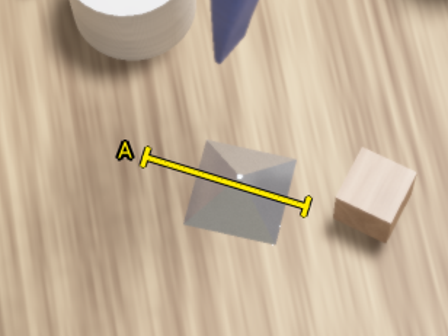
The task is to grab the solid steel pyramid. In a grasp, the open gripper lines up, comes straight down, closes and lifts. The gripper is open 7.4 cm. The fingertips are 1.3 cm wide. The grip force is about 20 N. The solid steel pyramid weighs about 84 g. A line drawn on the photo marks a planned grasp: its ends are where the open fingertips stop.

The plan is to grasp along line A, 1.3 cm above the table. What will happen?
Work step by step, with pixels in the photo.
Open fingertips: (145, 157) and (306, 206)
Way in: clear.
The fingers overlap it by 0.4 cm from their tips.
They meet a corner or a slope.
That's too steep for friction to hold.
Answer: It slips out of the fingers as they lift.
